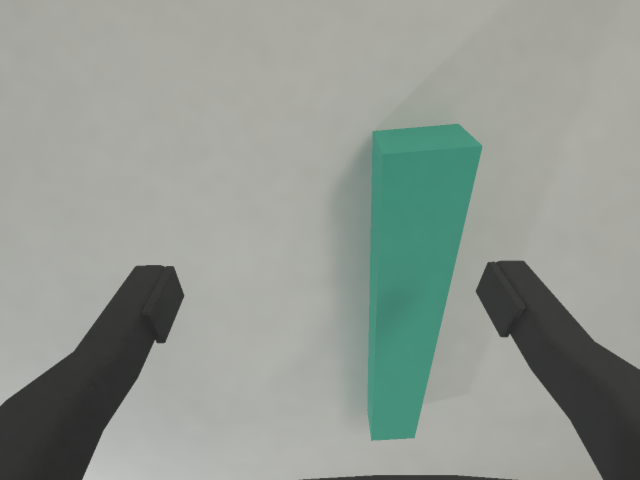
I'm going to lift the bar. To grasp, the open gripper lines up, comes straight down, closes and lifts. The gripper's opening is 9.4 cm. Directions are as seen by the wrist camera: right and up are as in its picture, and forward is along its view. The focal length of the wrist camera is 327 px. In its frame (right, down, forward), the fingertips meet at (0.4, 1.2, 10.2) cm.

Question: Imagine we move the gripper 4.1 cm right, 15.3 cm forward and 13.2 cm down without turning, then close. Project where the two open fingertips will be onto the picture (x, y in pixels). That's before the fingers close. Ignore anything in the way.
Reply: (316, 426) and (436, 423)

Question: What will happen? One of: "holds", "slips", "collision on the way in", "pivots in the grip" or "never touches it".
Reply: slips
